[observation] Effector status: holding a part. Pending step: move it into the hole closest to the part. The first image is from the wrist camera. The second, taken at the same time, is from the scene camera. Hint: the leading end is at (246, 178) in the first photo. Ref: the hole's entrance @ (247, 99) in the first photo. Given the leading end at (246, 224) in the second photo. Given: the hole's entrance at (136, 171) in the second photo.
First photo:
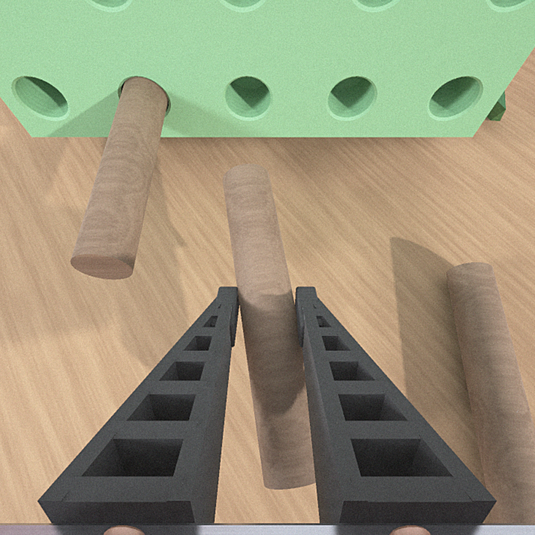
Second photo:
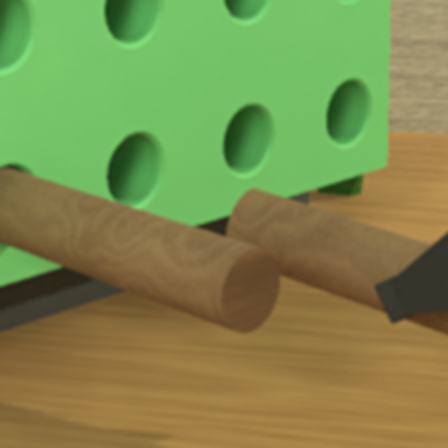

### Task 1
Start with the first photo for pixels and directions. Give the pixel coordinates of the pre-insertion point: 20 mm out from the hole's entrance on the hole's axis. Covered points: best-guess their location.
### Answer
(246, 134)
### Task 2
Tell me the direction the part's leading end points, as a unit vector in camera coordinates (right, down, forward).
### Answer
[-0.16, -0.92, 0.36]
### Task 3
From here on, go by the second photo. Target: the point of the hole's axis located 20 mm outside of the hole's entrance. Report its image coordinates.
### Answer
(192, 187)
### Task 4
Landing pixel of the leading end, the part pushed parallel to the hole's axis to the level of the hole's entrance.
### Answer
(136, 190)
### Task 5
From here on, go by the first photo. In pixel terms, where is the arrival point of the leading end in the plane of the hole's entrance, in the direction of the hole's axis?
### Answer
(248, 110)
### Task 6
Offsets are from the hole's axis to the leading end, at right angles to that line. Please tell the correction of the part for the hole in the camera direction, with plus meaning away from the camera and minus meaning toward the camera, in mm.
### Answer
-5.1 mm
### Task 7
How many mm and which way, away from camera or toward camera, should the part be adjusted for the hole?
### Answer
5.1 mm toward the camera.
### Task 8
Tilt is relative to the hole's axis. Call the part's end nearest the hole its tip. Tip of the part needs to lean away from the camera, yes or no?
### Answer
Yes
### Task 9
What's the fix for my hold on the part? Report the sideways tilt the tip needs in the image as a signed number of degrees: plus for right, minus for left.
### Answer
10°
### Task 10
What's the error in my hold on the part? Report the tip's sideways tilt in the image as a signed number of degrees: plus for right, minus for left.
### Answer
-10°
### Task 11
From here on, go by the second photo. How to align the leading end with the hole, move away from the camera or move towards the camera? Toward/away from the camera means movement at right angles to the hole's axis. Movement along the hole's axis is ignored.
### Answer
towards
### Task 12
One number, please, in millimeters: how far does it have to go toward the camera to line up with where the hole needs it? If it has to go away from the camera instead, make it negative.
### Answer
+2.0 mm
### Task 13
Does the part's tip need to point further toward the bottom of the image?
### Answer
Yes
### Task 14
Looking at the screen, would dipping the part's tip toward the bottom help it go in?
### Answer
Yes
